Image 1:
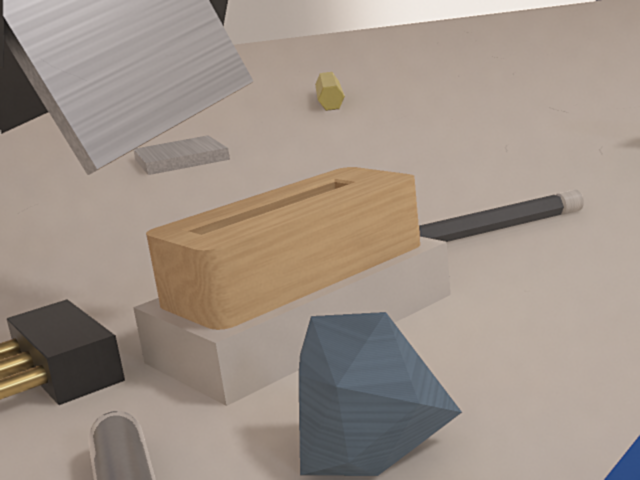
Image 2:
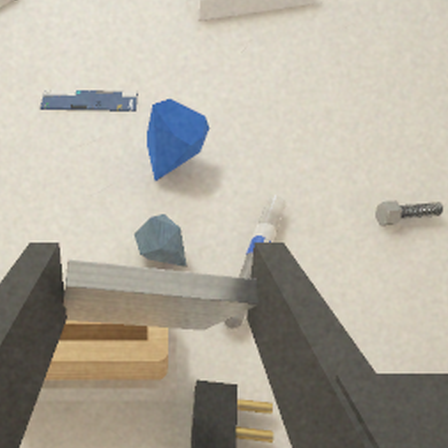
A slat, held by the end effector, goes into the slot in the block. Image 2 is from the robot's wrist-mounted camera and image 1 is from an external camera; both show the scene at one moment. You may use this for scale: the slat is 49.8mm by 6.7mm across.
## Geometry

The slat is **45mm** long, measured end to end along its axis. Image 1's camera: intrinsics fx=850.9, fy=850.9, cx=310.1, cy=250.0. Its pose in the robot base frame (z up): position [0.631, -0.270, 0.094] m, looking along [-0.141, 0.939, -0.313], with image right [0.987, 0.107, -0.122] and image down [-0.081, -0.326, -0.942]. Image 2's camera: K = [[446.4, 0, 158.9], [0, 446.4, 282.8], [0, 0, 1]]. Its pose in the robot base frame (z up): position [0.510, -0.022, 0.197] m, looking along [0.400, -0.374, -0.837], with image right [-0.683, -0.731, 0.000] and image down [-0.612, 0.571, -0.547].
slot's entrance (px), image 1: (273,204)
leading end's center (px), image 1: (175,126)
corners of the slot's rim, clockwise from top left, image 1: (185,229), (334,179), (352,182), (202,233)
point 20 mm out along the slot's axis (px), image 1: (262,129)
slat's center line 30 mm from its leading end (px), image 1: (110,15)
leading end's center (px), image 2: (135,315)
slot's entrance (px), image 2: (85,331)
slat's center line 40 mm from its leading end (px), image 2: (162,287)
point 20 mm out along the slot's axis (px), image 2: (77,306)
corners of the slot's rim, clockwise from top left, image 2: (23,322), (148,322), (148,340), (20,340)
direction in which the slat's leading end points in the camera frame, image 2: [-0.23, 0.25, 0.94]
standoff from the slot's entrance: 0.025 m
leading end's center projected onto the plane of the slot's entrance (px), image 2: (138,346)
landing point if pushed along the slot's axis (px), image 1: (191,223)
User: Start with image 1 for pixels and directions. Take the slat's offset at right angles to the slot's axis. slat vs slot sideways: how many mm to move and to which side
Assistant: 22 mm, right
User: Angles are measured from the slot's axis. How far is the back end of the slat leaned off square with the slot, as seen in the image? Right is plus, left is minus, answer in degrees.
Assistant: -21°
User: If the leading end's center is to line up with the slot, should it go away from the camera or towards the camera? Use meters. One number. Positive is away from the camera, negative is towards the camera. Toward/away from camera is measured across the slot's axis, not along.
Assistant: 0.006
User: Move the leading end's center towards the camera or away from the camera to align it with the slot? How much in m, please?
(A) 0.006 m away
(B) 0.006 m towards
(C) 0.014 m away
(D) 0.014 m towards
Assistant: A
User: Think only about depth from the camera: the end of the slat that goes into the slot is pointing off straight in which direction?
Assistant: Toward the camera
